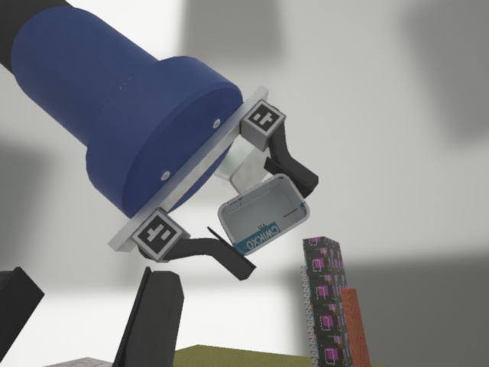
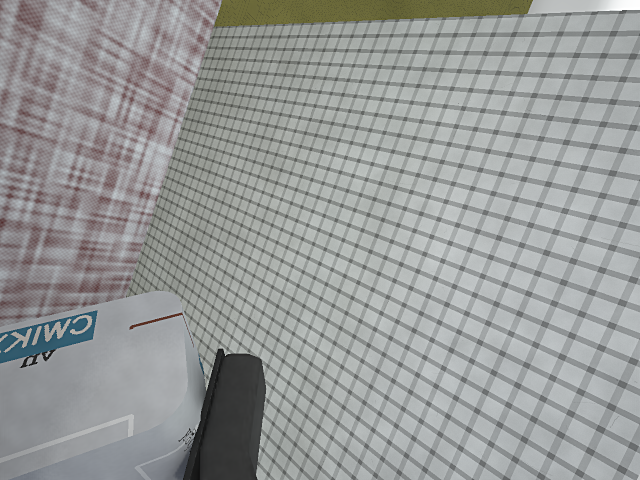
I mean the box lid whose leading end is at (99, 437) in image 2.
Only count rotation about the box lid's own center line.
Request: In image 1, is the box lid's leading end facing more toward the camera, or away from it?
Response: Toward
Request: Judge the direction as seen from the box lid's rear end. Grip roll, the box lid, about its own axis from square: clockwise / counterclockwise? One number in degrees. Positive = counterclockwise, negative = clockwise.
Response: 21
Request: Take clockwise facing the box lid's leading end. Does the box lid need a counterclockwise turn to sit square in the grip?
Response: Yes
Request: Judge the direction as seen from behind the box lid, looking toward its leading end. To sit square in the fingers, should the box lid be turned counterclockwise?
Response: No
